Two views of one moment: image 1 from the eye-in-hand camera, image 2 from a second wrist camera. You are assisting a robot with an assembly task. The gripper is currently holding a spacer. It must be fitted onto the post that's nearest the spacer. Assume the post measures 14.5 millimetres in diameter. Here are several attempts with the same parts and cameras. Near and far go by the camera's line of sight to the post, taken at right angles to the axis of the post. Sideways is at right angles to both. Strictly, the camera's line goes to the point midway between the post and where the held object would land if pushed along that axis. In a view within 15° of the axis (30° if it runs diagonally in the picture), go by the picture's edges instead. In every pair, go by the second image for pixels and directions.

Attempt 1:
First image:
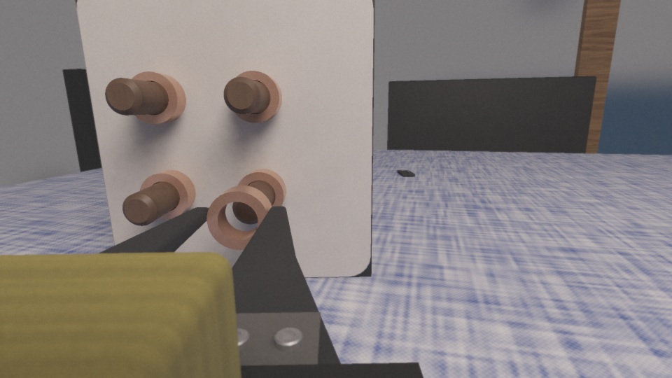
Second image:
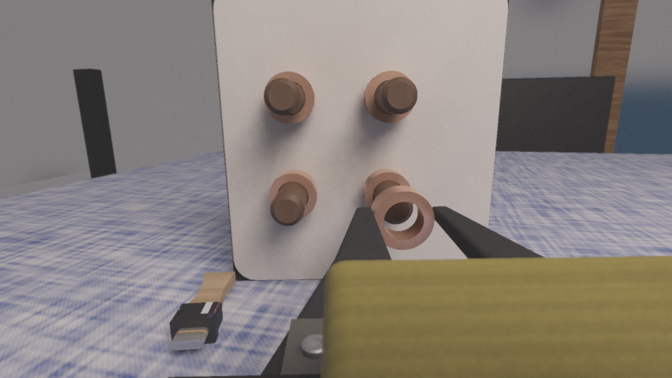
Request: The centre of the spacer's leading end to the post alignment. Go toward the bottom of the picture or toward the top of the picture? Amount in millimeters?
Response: down, 0.1 mm

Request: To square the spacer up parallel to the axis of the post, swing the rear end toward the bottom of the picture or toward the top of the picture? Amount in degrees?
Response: 0 degrees

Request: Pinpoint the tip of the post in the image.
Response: (397, 209)

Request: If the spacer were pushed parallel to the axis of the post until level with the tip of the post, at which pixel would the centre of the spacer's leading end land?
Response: (396, 209)

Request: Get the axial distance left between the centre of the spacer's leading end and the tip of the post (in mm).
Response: 5.7 mm

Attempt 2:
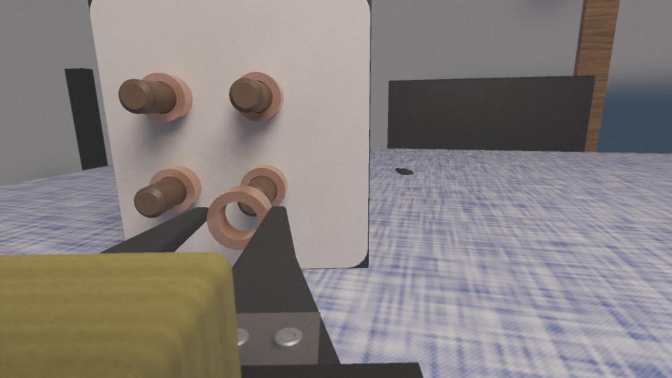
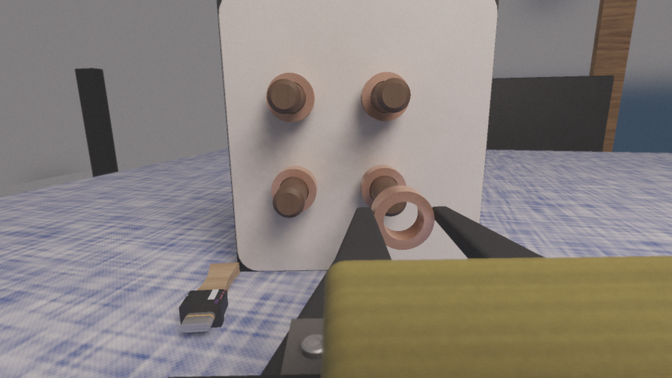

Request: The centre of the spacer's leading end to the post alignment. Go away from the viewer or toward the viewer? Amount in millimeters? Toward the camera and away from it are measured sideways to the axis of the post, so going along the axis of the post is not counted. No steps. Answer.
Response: toward, 0.3 mm

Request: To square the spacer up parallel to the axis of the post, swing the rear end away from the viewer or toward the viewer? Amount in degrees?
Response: 0 degrees

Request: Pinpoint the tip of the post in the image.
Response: (391, 202)

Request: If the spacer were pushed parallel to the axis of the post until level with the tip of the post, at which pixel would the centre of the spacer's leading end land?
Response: (392, 202)

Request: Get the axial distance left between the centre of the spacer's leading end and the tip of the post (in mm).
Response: 15.8 mm

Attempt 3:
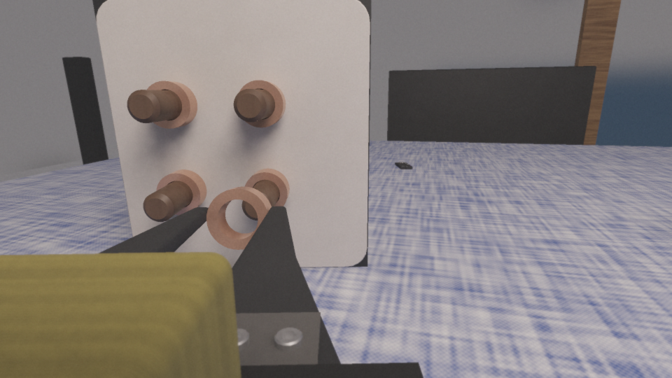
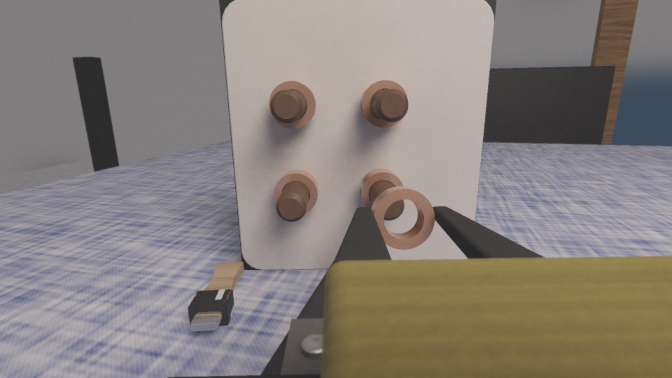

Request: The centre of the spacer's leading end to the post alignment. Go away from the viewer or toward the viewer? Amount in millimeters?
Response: away, 3.6 mm

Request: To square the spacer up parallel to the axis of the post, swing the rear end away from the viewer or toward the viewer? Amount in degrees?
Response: away, 8 degrees

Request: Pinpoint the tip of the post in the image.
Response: (389, 207)

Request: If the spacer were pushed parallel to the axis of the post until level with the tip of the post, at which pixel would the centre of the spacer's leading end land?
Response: (390, 199)

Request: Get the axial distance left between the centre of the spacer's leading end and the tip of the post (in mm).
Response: 22.5 mm

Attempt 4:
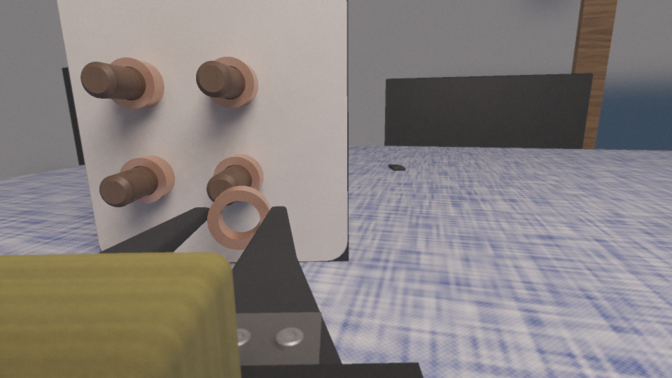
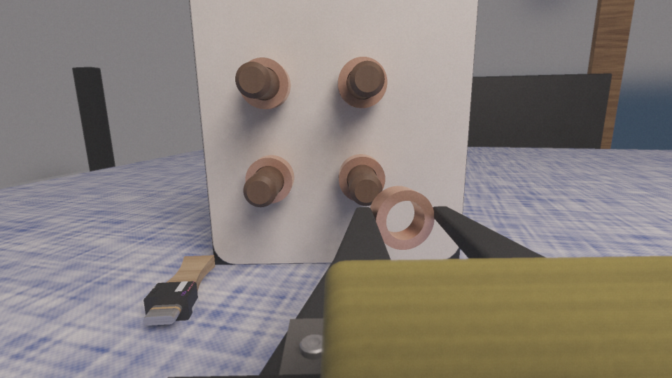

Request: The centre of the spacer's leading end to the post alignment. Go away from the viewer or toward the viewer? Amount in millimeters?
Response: toward, 11.1 mm

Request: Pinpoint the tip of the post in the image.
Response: (366, 191)

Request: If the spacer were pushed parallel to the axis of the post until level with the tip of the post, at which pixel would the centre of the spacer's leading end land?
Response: (391, 206)

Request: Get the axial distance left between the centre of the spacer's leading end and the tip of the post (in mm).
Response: 11.7 mm
